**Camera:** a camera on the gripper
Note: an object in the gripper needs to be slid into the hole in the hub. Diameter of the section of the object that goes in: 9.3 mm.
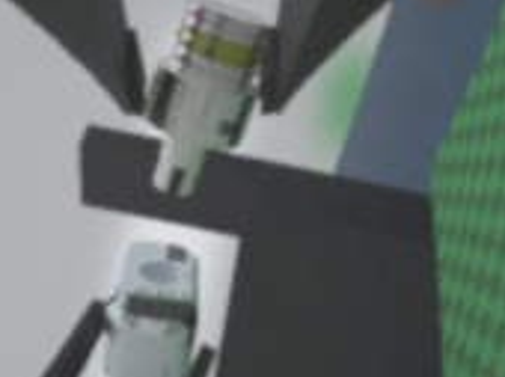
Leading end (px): [172, 185]
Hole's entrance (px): [161, 272]
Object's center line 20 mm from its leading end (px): [198, 106]
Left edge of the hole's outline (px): [139, 269]
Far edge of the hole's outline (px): [163, 261]
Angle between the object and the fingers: 55°
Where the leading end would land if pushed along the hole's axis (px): [161, 264]
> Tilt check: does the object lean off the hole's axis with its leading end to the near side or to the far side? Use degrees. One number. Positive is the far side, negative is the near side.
0
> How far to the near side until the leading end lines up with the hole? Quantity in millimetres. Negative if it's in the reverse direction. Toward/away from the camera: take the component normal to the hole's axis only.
+4
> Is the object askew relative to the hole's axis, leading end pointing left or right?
Left
